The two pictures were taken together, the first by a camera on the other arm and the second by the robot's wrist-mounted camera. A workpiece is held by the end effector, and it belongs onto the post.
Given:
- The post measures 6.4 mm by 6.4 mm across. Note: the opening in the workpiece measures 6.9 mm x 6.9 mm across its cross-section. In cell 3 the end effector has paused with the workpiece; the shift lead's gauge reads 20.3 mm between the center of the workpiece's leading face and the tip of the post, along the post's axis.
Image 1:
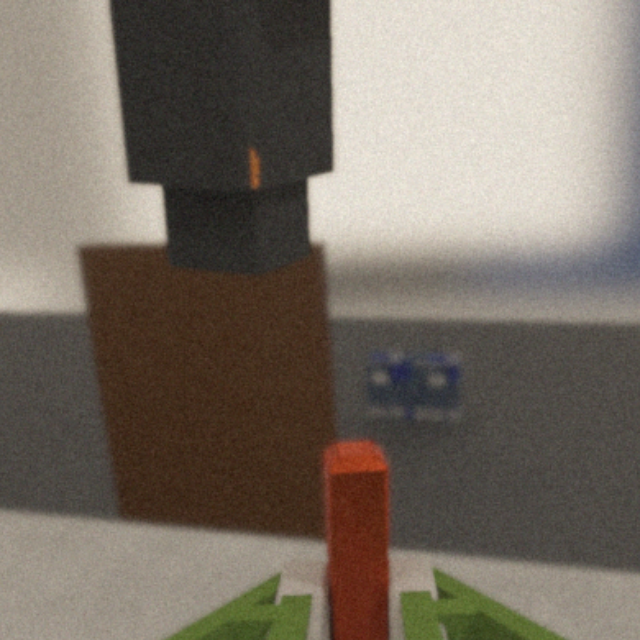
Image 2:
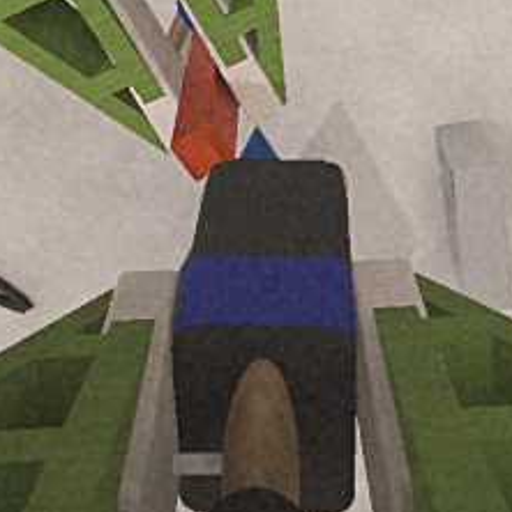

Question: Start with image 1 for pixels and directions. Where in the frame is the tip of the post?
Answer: (355, 448)
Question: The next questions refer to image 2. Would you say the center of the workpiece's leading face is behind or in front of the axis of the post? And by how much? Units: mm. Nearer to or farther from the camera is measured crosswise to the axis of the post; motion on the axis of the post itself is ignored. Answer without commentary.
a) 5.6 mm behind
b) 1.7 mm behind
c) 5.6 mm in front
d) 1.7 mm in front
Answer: c
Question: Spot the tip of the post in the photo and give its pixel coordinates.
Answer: (202, 157)
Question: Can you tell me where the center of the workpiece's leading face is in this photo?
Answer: (279, 202)
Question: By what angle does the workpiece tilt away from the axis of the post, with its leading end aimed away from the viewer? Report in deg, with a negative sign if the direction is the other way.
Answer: 2
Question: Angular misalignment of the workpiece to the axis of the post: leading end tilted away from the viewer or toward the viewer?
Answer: away
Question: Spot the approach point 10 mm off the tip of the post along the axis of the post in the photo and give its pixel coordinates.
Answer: (196, 195)
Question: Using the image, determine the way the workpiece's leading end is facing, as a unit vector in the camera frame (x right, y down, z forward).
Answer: [0.04, -0.30, 0.95]
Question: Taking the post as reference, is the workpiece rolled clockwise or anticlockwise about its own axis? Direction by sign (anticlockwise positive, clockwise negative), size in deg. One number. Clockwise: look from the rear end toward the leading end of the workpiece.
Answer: -33
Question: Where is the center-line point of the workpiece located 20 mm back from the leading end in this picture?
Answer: (272, 302)
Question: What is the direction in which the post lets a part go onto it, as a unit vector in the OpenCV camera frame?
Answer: [0.01, -0.34, 0.94]
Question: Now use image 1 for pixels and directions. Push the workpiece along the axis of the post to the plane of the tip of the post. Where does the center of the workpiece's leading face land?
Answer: (253, 450)
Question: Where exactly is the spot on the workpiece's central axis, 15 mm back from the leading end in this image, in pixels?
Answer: (232, 100)
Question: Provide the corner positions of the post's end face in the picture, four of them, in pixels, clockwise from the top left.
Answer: (330, 441), (374, 438), (381, 455), (335, 458)
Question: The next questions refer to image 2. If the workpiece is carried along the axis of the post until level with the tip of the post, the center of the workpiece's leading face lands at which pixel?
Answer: (279, 122)
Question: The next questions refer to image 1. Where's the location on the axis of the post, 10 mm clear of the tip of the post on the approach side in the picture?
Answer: (353, 358)
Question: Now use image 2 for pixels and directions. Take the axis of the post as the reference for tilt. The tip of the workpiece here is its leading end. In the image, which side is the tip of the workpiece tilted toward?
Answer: Right
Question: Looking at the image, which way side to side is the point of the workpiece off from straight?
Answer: Right
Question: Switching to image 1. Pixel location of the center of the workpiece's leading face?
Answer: (241, 261)
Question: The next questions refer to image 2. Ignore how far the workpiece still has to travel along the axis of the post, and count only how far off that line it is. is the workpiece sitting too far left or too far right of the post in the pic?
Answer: too far right
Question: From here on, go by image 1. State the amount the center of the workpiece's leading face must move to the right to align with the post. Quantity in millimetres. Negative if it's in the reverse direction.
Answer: 10.9
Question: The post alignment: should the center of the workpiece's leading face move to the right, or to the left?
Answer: right
